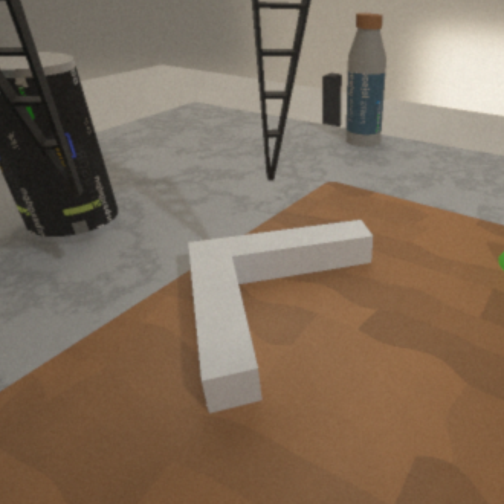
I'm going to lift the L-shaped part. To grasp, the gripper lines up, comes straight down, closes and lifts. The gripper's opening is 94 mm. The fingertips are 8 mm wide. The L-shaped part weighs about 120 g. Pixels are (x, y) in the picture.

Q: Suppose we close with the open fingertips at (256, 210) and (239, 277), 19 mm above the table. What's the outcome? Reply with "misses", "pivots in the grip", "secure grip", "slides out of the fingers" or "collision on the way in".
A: collision on the way in
